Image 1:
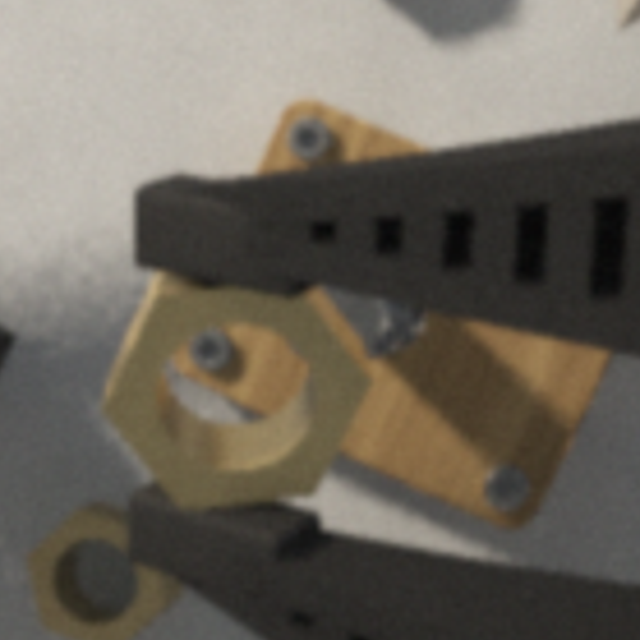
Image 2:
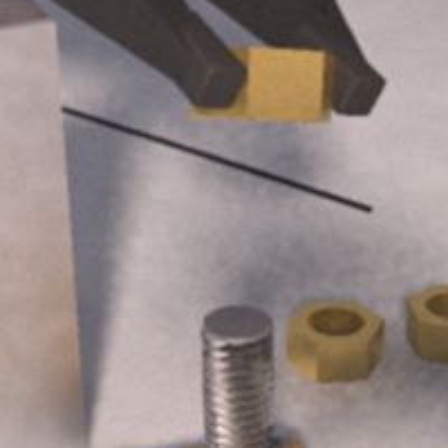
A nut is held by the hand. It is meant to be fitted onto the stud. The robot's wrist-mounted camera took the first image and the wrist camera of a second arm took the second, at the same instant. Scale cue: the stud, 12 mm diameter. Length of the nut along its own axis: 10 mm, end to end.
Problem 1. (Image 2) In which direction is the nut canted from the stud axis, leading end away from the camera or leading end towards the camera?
Towards

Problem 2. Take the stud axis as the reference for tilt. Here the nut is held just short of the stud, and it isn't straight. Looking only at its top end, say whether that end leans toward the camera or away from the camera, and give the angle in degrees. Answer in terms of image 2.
Away from the camera, 21°

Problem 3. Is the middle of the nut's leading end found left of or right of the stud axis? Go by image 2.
Right

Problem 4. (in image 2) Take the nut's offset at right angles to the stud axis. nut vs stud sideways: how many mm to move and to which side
4 mm, left

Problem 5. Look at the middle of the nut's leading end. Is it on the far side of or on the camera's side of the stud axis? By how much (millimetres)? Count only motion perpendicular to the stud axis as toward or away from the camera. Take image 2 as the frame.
0 mm

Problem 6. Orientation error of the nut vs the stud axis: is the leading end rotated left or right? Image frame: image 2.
Left

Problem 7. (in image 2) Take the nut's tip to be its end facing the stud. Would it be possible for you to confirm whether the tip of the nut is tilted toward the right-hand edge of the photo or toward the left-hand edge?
It is tilted toward the left-hand edge.
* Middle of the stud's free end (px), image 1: (332, 316)
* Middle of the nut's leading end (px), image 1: (236, 357)
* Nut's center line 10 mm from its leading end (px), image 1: (236, 397)
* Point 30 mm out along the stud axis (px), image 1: (277, 323)
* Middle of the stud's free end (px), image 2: (237, 321)
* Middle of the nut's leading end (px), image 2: (261, 120)
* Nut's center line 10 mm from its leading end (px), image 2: (265, 53)
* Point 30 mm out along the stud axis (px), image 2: (235, 148)
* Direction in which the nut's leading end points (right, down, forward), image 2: [-0.05, 0.99, 0.10]
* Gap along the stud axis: 34 mm
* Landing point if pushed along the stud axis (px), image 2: (262, 321)
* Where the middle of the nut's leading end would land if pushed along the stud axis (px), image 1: (307, 343)

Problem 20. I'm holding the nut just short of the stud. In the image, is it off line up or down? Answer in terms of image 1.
down

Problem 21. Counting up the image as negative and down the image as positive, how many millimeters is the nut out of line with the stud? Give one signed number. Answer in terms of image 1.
+3 mm
